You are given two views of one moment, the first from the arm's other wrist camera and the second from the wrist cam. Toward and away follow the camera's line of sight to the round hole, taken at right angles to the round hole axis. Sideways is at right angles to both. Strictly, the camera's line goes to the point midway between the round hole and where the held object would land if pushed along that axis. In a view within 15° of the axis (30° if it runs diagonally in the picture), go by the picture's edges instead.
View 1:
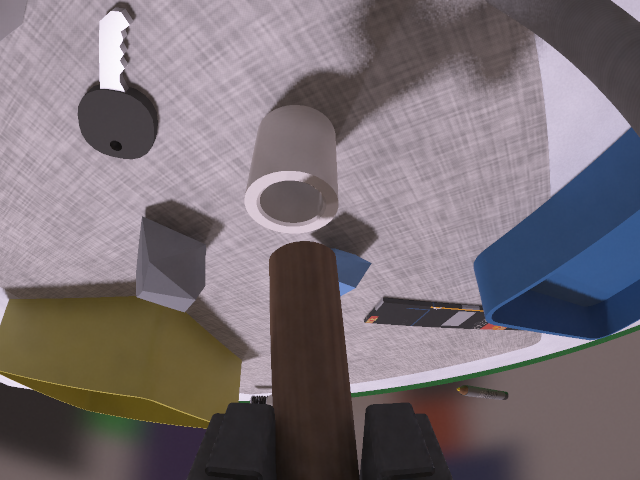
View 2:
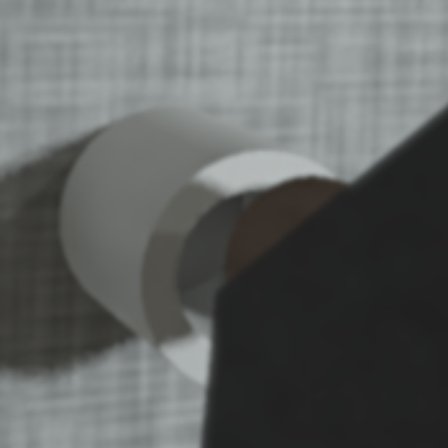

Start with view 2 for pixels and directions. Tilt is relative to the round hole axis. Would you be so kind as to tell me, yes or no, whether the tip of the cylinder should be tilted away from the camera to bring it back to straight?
No
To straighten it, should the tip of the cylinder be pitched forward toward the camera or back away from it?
The tip should be pitched forward toward the camera.
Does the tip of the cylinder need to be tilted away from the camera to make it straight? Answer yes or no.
no
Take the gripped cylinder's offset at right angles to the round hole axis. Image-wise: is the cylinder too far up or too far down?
Too far up
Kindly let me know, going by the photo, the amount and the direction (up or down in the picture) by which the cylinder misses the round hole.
Up, 3 mm
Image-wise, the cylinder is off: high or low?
High
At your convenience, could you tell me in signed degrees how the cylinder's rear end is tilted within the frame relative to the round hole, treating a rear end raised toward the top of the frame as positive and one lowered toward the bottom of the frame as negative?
+3°
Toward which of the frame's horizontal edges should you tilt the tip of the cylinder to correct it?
Toward the top edge
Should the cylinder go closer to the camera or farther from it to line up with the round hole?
Farther
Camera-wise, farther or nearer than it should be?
Nearer
